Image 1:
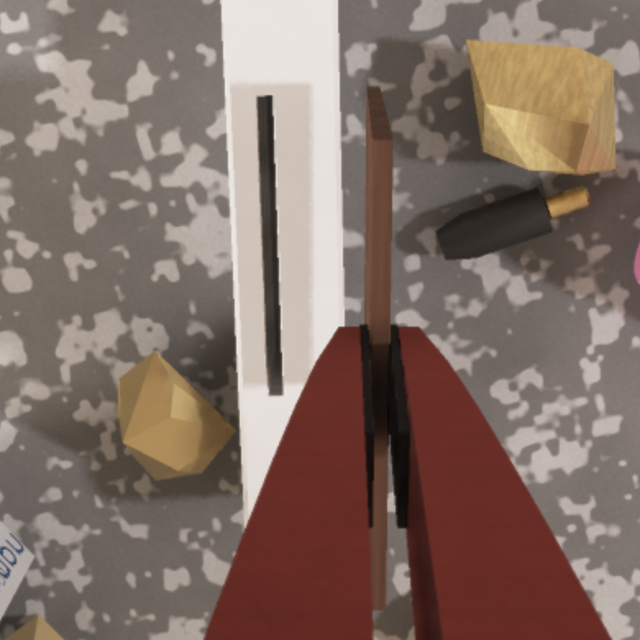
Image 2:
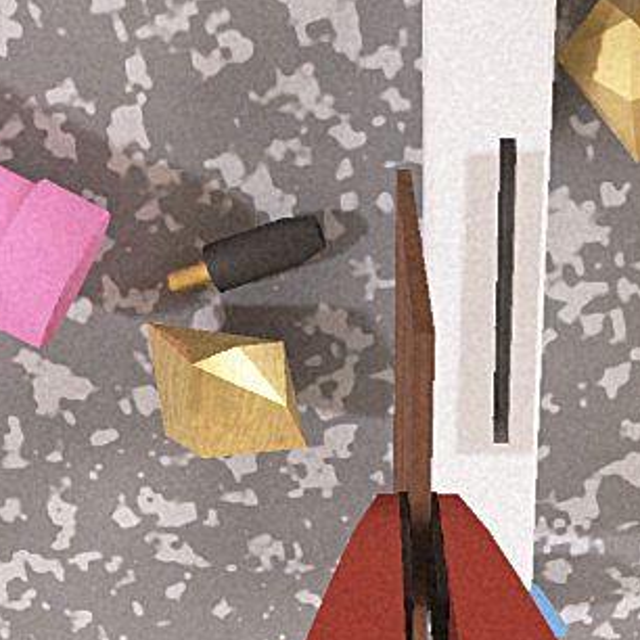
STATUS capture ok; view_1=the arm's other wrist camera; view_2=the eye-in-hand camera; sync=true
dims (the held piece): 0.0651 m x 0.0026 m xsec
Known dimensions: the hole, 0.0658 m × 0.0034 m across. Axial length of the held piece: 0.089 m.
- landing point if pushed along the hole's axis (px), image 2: (400, 314)
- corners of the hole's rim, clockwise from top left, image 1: (256, 95), (272, 95), (283, 395), (268, 396)
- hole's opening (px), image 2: (504, 300)
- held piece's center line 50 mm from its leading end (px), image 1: (374, 310)
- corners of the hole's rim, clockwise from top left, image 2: (499, 138), (516, 138), (507, 443), (492, 444)
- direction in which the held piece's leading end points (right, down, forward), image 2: [-0.03, -0.44, 0.90]
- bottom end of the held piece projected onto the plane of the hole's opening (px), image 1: (369, 236)

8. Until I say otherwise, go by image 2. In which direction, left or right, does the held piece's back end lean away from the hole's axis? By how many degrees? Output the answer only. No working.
right, 1°

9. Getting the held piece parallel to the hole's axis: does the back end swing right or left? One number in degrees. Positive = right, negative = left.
-1
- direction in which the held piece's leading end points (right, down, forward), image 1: [0.00, -0.24, 0.97]

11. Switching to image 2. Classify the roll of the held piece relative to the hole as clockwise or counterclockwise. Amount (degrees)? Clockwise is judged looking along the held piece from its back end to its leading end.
clockwise, 1°

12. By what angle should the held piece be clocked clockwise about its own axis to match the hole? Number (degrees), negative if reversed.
-1
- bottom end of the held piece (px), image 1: (371, 247)
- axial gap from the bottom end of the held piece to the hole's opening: 11 mm
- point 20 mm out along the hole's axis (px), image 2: (513, 333)
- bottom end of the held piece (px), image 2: (401, 333)
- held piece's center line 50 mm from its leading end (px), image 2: (409, 440)
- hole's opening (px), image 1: (270, 250)
